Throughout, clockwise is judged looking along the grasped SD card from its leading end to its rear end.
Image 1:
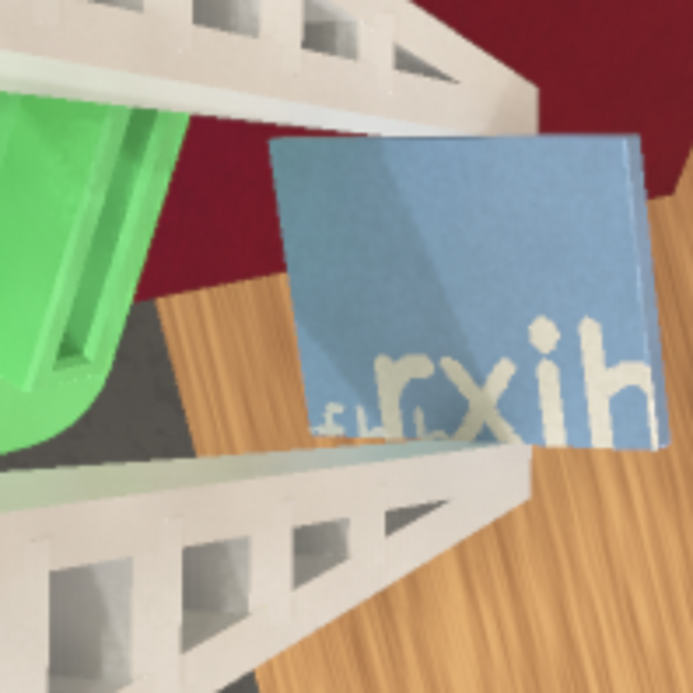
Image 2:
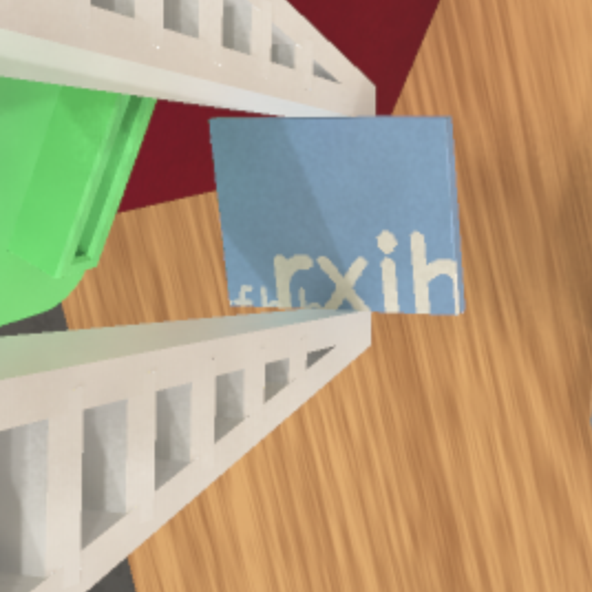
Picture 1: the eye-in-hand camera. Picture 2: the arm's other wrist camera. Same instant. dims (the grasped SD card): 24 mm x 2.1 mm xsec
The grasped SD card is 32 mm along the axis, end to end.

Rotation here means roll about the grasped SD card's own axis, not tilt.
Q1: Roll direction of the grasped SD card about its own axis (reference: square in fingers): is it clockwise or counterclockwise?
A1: Clockwise
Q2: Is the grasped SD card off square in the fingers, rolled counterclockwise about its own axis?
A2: No
